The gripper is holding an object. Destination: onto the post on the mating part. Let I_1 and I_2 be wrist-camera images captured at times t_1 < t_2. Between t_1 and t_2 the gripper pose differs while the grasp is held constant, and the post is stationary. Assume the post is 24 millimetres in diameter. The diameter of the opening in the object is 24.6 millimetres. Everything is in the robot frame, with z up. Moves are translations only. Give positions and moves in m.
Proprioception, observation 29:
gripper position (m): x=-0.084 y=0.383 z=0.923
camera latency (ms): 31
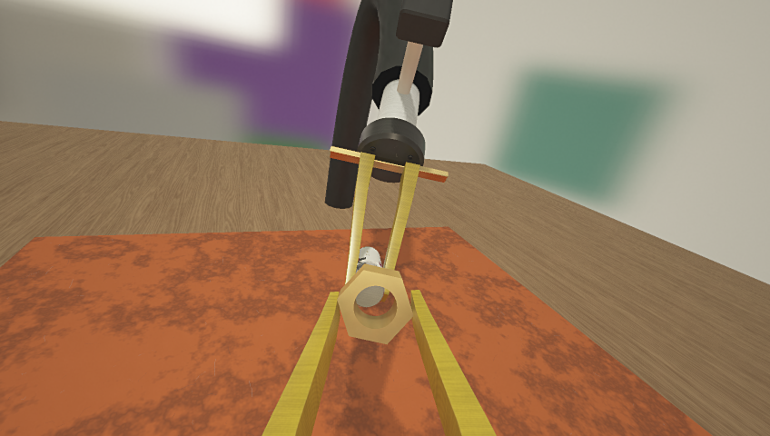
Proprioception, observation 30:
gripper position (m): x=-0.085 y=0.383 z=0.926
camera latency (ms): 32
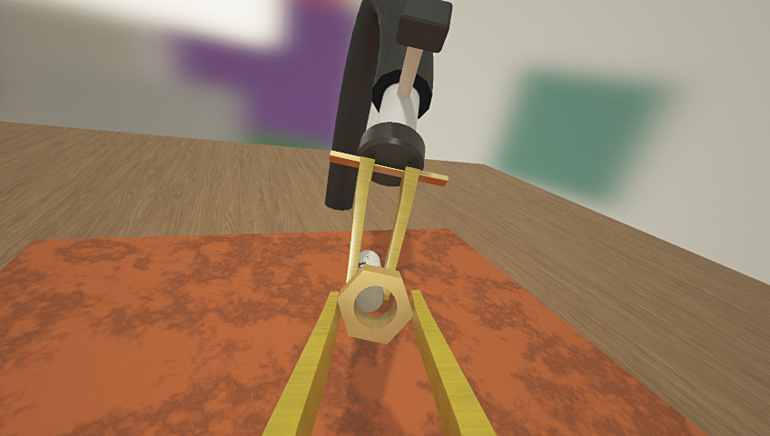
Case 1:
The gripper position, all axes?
x=-0.085 y=0.383 z=0.926
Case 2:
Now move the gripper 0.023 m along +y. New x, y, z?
x=-0.085 y=0.406 z=0.926
